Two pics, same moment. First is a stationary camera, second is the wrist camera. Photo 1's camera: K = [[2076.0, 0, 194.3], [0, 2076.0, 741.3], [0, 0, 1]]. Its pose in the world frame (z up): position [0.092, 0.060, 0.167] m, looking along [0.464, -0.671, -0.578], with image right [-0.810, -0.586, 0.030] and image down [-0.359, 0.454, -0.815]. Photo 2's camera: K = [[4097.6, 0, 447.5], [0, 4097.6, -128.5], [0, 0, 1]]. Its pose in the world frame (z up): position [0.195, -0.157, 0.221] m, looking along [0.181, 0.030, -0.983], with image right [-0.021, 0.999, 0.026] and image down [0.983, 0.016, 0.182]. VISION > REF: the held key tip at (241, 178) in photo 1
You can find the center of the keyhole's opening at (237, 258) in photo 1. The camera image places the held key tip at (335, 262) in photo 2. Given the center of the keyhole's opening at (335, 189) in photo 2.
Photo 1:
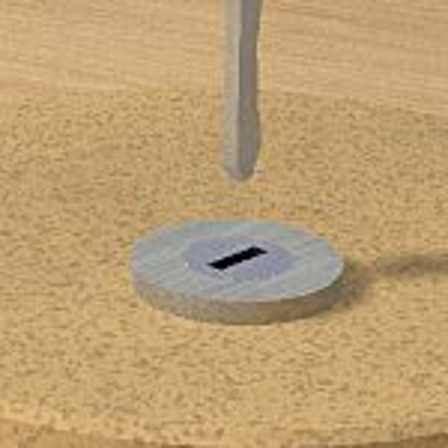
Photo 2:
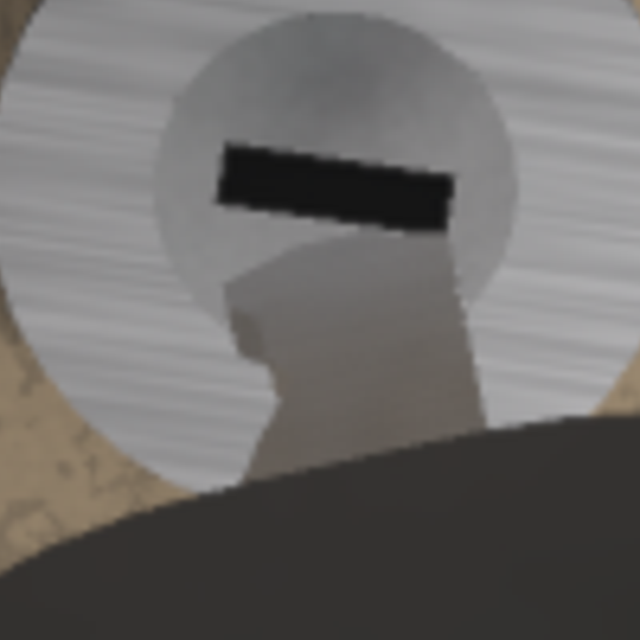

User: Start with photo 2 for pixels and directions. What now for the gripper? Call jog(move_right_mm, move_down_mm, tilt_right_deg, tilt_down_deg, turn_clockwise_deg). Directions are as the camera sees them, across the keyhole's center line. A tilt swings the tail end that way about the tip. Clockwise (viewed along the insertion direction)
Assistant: jog(0.0, 0.1, -2, 0, 21)
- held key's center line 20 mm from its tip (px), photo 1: (245, 21)
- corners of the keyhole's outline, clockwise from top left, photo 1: (205, 265), (254, 246), (268, 252), (220, 271)
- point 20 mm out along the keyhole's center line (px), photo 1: (244, 108)
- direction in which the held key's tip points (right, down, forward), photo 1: [-0.01, 0.80, 0.60]
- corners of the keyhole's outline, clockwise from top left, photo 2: (224, 141), (456, 174), (446, 237), (214, 204)
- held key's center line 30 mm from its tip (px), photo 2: (364, 536)
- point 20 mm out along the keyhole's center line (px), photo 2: (335, 335)
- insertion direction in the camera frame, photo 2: [-0.03, -0.18, 0.98]
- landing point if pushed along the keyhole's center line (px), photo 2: (335, 187)
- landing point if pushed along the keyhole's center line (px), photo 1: (238, 258)
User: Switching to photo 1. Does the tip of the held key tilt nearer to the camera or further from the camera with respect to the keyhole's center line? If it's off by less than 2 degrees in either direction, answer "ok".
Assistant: ok
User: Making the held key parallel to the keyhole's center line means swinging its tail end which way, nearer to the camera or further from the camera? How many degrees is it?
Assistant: further, 1.3 degrees
